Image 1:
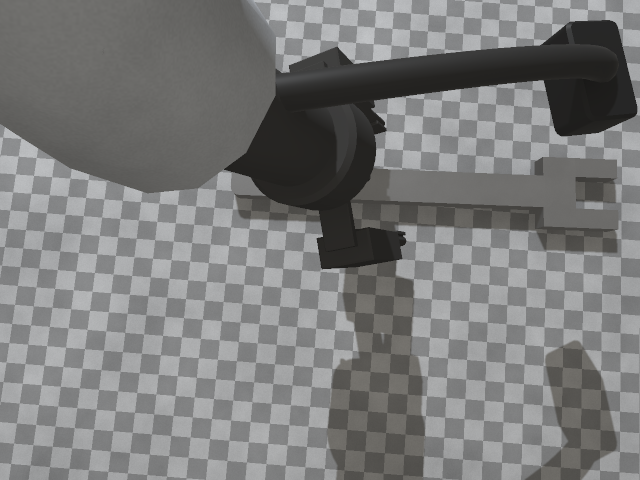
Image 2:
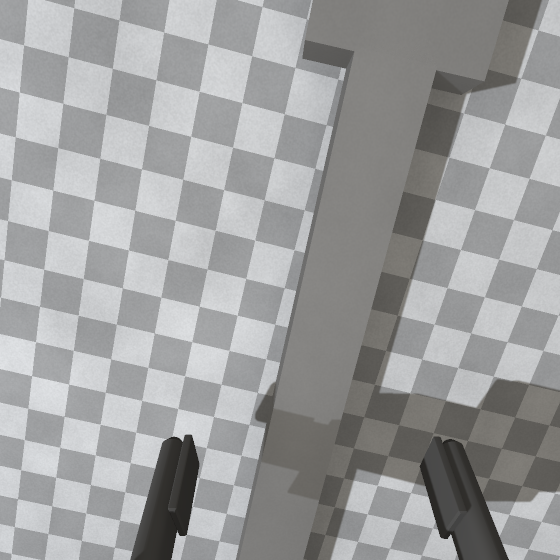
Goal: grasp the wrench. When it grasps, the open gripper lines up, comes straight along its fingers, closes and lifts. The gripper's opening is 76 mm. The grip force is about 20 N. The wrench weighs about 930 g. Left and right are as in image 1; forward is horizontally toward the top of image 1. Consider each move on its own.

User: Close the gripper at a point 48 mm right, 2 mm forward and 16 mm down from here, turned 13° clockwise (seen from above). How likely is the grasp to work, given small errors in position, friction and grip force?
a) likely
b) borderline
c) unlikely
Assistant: a

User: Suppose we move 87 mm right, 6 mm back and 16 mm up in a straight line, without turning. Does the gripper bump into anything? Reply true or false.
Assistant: false

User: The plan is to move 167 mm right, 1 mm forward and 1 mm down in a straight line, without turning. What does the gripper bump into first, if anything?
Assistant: Nothing

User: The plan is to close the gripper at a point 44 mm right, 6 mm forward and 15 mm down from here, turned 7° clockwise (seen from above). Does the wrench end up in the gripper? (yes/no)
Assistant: yes

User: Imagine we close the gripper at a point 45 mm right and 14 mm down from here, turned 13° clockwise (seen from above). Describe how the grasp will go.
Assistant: It's held firmly, and lifts cleanly.
